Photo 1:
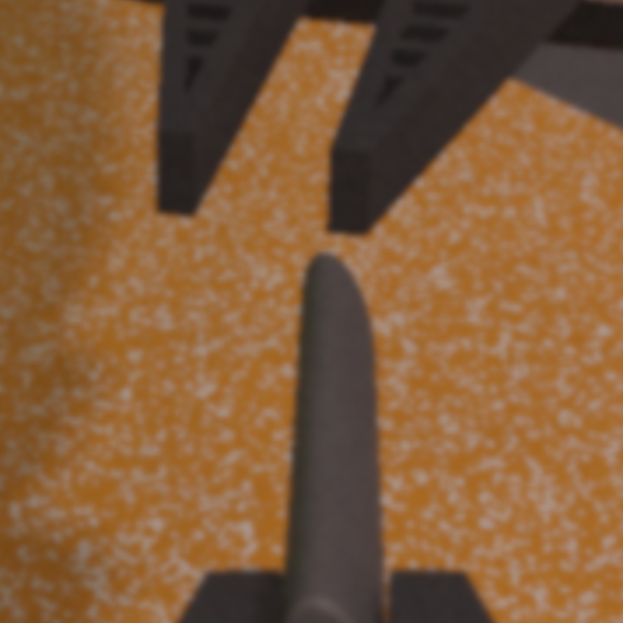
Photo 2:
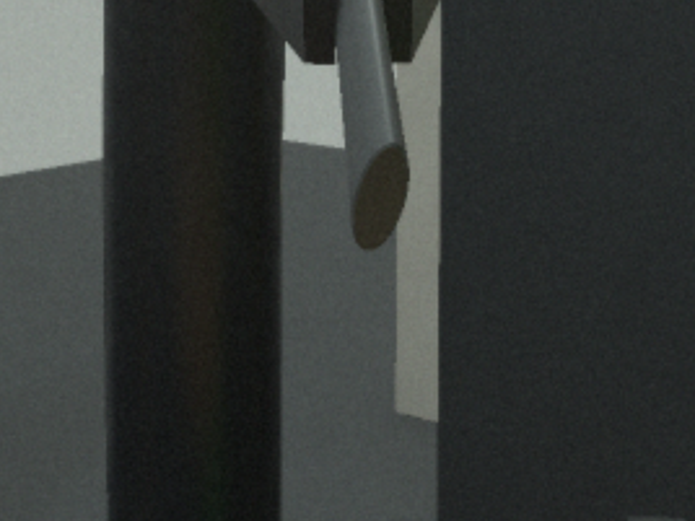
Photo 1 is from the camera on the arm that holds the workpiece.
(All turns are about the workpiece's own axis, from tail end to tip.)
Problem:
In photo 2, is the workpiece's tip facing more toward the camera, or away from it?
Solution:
toward
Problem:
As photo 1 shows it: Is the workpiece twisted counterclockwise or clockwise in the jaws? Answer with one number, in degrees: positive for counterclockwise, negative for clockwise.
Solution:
11.4
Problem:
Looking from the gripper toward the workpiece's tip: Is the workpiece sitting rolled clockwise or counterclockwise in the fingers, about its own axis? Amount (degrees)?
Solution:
counterclockwise, 11.4°
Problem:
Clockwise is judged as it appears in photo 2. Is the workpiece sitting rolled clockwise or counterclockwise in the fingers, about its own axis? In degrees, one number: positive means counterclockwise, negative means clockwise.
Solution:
-11.4
